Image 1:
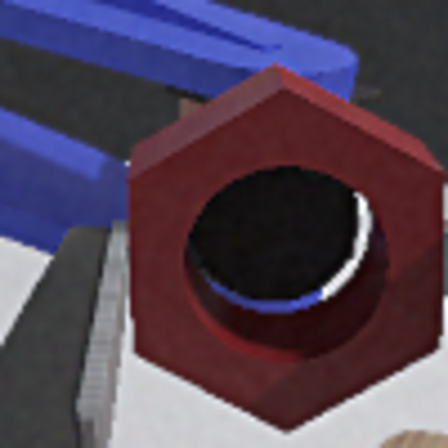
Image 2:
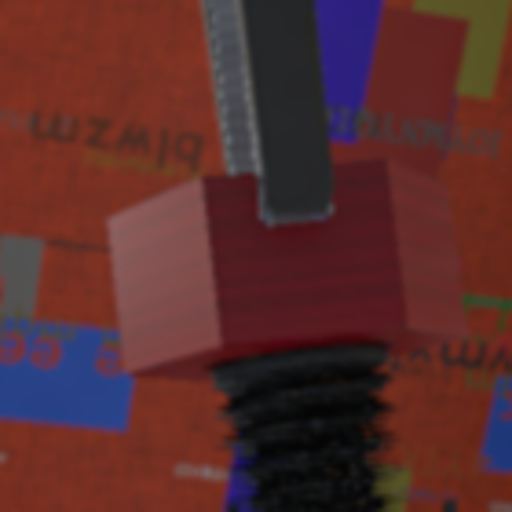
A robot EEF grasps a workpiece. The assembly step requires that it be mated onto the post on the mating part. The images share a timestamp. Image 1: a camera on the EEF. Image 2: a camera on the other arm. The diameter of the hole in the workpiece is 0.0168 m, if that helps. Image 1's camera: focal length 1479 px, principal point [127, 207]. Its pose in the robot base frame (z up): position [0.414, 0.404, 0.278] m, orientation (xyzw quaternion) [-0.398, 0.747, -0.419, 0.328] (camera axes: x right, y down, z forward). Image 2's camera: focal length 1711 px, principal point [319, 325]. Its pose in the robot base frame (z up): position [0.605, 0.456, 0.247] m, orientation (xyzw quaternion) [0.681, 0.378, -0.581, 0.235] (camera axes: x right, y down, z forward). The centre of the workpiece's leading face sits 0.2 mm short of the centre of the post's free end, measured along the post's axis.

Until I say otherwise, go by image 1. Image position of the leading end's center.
[276, 223]
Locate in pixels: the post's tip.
[275, 223]
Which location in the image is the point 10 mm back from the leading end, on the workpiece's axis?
[283, 253]
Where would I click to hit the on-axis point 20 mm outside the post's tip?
[290, 289]
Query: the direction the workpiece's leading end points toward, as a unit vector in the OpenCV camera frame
[0.04, -0.24, 0.97]
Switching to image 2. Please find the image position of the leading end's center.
[299, 357]
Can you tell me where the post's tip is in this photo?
[300, 359]
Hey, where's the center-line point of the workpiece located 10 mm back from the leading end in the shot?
[284, 242]
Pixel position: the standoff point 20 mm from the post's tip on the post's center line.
[271, 131]
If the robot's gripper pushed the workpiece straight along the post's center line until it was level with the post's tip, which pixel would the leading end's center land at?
[299, 359]
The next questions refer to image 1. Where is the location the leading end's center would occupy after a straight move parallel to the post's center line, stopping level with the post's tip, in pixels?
[276, 223]
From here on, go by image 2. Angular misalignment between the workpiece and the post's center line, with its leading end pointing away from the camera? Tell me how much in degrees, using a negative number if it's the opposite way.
0
